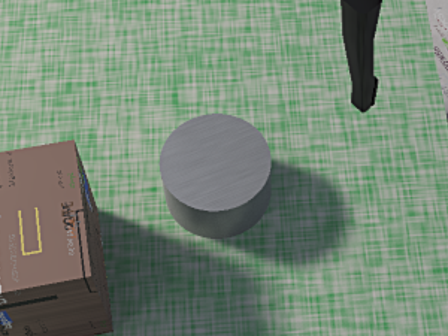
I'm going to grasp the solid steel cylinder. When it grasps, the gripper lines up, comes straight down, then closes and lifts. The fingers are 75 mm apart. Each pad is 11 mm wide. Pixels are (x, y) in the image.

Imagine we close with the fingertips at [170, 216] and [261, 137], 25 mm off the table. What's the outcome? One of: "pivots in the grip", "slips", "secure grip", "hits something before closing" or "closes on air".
secure grip
